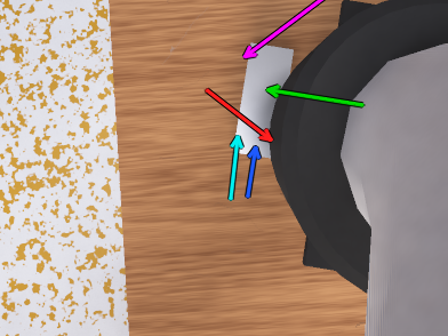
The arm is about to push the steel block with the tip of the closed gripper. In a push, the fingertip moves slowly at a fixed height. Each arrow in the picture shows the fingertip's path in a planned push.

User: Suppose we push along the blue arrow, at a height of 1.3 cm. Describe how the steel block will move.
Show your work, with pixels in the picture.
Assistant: The push goes from (247, 196) to (255, 147).
In the picture, it goes mostly up.
The center of mass is at (262, 101).
The push's line passes through the center of mass.
Pushing up, through the center of mass, slides it with almost no turn.
Answer: It slides along with almost no turn.
